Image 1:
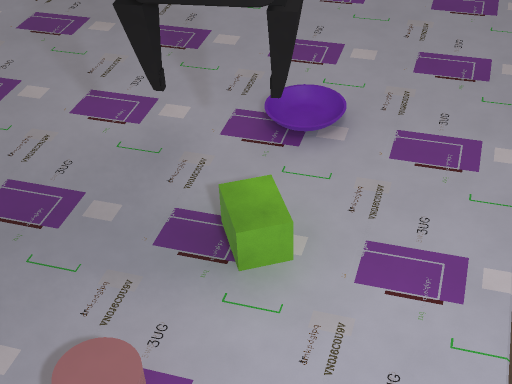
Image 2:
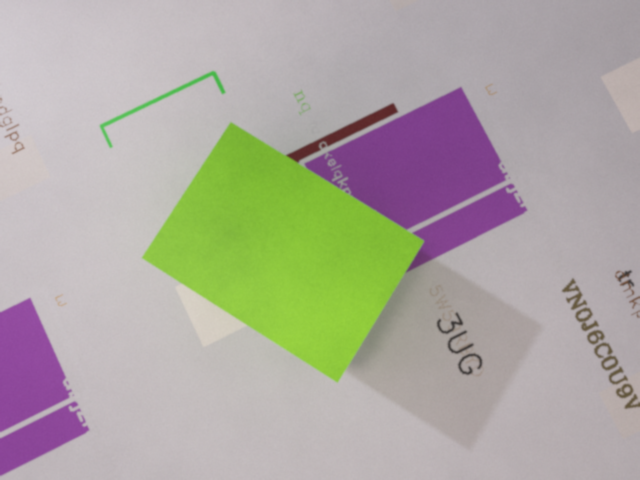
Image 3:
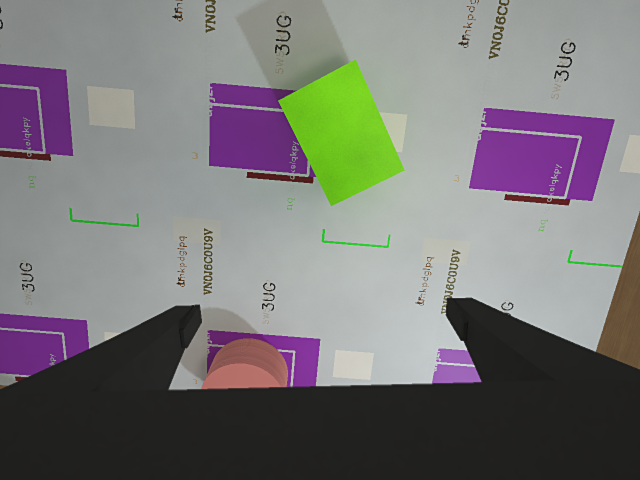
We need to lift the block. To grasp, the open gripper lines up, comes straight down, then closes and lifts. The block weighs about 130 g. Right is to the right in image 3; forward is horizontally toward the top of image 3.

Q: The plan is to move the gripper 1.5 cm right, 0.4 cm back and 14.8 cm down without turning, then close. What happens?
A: The fingers miss it, and close on air.
